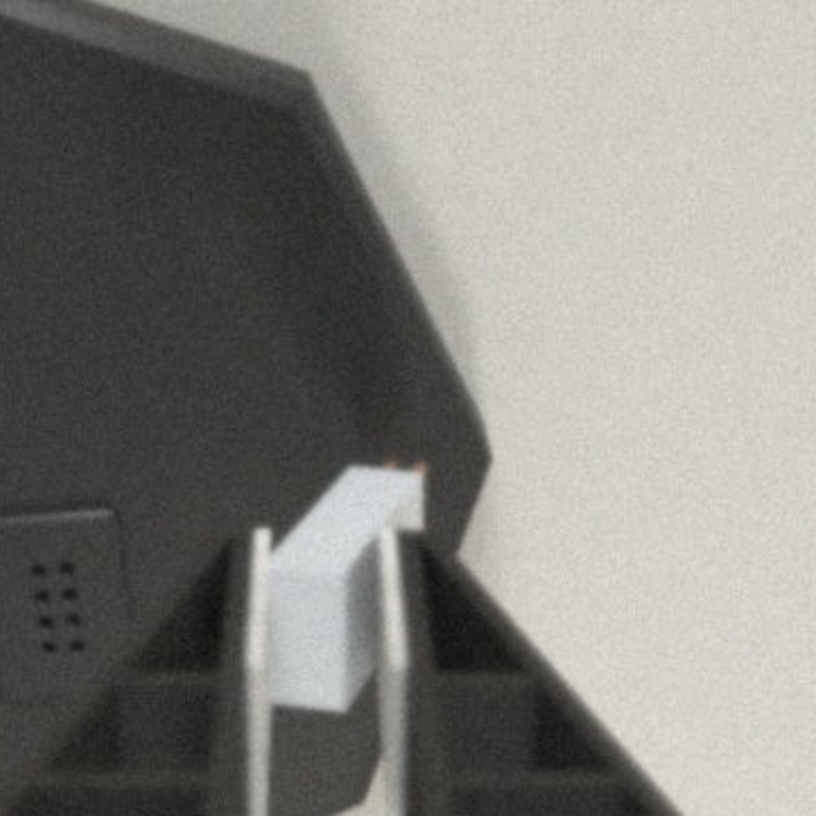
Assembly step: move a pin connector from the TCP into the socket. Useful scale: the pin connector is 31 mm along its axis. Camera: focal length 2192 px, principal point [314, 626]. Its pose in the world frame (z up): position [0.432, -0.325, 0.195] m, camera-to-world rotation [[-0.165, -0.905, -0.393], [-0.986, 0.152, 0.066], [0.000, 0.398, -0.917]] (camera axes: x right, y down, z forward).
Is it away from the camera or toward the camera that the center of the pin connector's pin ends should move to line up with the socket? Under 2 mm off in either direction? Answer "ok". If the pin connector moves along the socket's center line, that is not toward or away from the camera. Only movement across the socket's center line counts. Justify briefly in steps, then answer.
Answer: Tip at [404, 509], socket at [57, 609]
Gap along the axis ≈ 5.7 mm
Pushed straight in, it lands at [402, 486]
Its miss has a component of 156.4 px toward the camera
Scale that way ≈ 10.42 px/mm
Offset = 156.4 / 10.42 = 15.0 mm
Final answer: Away
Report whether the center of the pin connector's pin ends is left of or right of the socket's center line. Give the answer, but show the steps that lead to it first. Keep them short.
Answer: Tip at [404, 509], socket at [57, 609]
Gap along the axis ≈ 5.7 mm
Pushed straight in, it lands at [402, 486]
Its miss has a component of 331.0 px right
Scale that way ≈ 11.2 px/mm
Offset = 331.0 / 11.2 = 29.6 mm
Final answer: Right
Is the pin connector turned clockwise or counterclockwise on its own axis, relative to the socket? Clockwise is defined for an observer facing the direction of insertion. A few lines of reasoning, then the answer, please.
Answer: Across its tip, its midline runs from [385, 507] to [424, 511]
Matched to the socket, that would run from [385, 509] to [424, 509]
So it's rolled about 5° clockwise
Final answer: Clockwise
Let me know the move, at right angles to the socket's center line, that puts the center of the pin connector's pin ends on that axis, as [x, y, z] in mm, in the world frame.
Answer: [-6.5, 32.5, 0.0]
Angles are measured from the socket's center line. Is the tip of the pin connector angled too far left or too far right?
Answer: Too far right
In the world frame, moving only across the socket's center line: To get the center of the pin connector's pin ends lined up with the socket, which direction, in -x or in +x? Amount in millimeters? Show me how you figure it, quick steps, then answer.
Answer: Move right ≈ -29.5 mm, along [-0.27, -0.96, 0.00]
Move away from the camera ≈ 15.0 mm, along [-0.96, 0.27, 0.00]
x: -29.5 × -0.27 + 15.0 × -0.96 = -6.4 mm
Final answer: 6.4 mm -x
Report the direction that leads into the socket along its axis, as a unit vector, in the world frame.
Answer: [0.00, 0.00, -1.00]
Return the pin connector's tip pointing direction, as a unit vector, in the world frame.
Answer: [-0.07, -0.27, -0.96]
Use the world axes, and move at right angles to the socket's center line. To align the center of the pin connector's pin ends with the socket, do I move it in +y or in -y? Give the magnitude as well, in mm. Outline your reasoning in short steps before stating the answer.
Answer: Move right ≈ -29.5 mm, along [-0.27, -0.96, 0.00]
Move away from the camera ≈ 15.0 mm, along [-0.96, 0.27, 0.00]
y: -29.5 × -0.96 + 15.0 × 0.27 = 32.4 mm
Final answer: 32.4 mm +y
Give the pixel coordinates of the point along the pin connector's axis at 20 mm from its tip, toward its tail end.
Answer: [342, 589]
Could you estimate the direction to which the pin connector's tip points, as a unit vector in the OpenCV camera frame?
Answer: [0.28, -0.36, 0.89]
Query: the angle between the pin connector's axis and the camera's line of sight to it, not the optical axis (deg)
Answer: 23
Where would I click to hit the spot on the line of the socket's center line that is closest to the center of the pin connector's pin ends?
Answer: [50, 634]
